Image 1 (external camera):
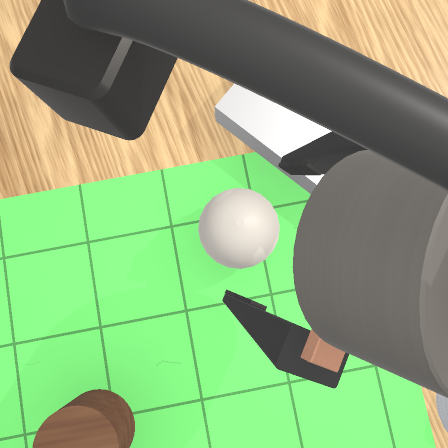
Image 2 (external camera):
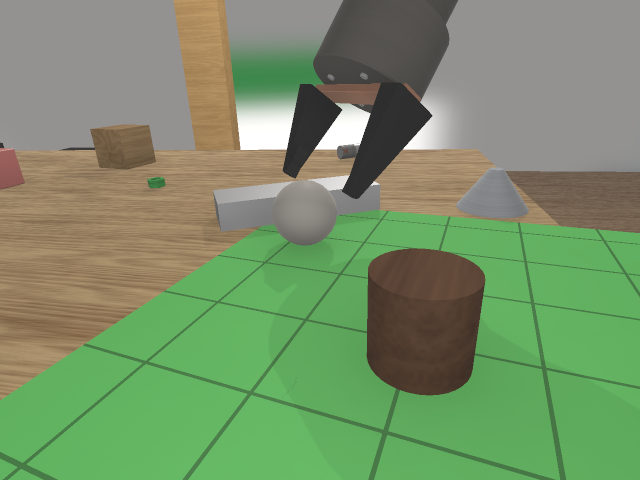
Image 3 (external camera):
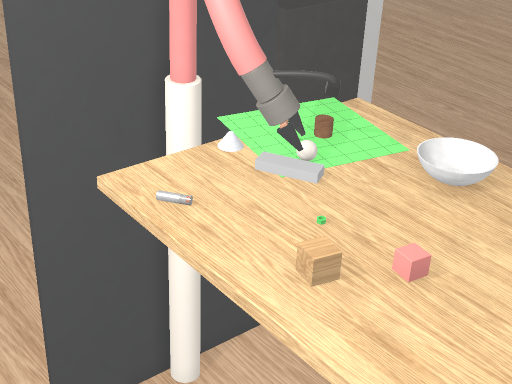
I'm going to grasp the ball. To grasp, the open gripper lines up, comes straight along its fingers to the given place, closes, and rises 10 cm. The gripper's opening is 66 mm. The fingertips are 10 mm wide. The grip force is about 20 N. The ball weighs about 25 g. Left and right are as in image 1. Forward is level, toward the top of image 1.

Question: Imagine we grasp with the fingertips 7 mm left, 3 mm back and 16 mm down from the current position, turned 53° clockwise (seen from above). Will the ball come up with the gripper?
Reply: Yes.
